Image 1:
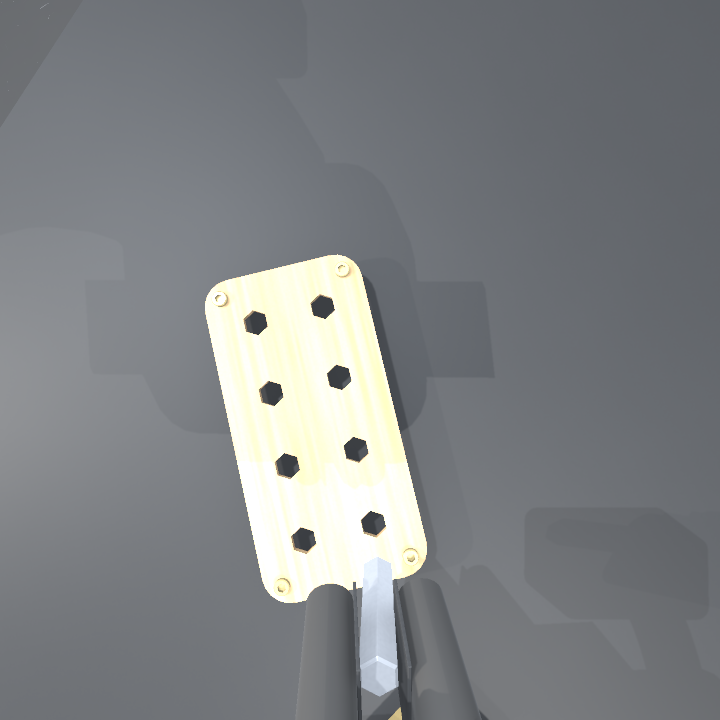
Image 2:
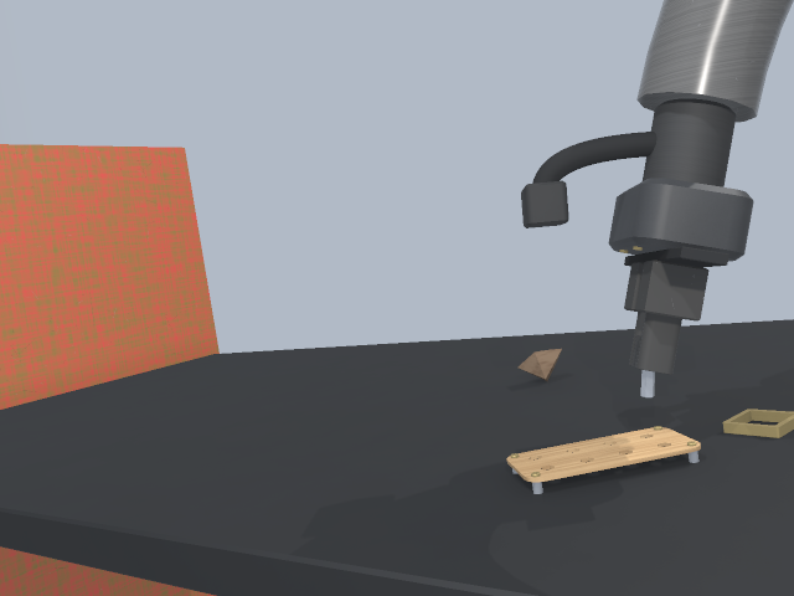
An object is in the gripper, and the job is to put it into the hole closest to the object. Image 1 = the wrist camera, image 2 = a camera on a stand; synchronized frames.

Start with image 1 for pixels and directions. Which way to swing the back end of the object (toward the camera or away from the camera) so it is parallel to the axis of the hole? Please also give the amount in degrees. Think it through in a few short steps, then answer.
If it were straight, the object would be seen about 23° from end-on
It's seen about 33° from end-on
Its back end leans 33 - 23 = 10° away from the camera, so its tip points toward the camera
So: Toward, 10°
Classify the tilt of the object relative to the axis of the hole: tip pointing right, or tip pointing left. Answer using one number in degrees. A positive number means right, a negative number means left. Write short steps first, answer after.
Tip at [378, 569]
30 mm back along its center line: [378, 677]
If it were straight, that would be at [381, 647]
The difference has a component of 3.2 px left
At about 5.89 px/mm, that's 3.2 / 5.89 = 0.5 mm
Its back end leans asin(0.5 / 30) = 1° that way, so its tip points right
So: 1
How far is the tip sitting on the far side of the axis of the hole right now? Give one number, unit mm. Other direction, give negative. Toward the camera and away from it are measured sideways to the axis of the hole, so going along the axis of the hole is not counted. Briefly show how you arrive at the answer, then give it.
Image 1: tip at [378, 569], hole at [373, 524]
Image 2: tip at [647, 396], hole at [646, 436]
Let g be the gap along the axis, d the offset away from image 1's camera, and s the offset to the right in image 1
s ≈ 0.9 mm
In image 1 it looks 10.3 mm out along the axis: 0.31 g + 0.95 d - 0.01 s = 10.3
In image 2 it looks 22.1 mm out along the axis: 0.96 g + 0.06 d + 0.27 s = 22.1
Solving: g = 22.5 mm, d = 3.5 mm
So: 3.5
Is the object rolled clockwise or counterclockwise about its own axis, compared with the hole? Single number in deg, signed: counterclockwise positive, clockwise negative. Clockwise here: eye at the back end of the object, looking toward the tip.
-11
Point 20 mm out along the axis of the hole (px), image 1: [373, 550]
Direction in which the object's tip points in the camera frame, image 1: [0.04, -0.10, 0.99]
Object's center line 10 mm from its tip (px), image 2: [648, 379]
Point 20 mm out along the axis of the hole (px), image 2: [642, 402]
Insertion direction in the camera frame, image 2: [0.15, 0.99, 0.06]
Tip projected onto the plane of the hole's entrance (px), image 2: [652, 434]
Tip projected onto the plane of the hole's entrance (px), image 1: [376, 536]
